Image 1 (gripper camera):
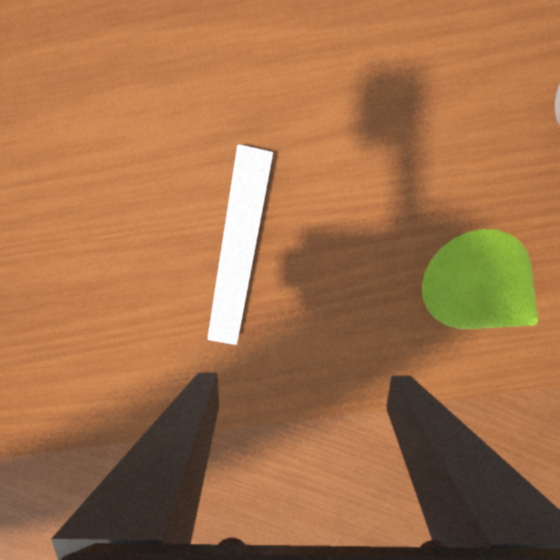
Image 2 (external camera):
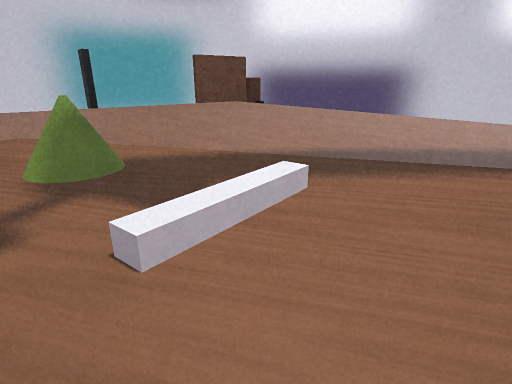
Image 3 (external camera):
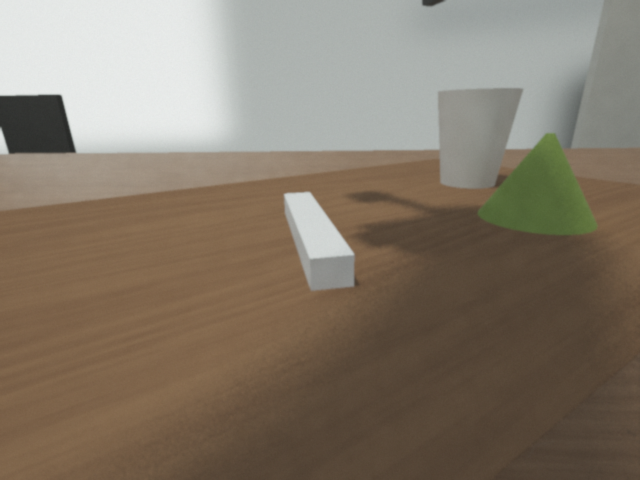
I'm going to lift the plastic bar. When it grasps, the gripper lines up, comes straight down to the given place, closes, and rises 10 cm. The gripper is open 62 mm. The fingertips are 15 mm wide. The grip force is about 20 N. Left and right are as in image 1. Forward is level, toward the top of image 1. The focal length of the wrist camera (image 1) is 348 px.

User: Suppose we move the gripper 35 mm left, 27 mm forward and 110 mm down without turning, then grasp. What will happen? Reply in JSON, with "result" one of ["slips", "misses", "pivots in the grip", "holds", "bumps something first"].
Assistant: {"result": "misses"}

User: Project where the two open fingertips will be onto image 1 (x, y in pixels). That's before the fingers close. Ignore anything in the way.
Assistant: [189, 239] and [287, 241]

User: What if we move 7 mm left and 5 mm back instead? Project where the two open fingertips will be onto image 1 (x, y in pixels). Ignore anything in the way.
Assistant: [199, 400] and [367, 402]

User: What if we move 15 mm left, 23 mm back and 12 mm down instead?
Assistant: [190, 415] and [338, 417]

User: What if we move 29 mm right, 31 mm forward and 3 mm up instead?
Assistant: [301, 315] and [492, 318]

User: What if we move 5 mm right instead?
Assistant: [231, 388] and [401, 391]

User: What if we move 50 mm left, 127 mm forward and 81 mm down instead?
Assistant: [119, 39] and [257, 42]

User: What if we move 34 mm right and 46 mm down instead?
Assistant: [304, 327] and [431, 329]

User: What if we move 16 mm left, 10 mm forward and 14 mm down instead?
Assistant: [180, 343] and [339, 346]
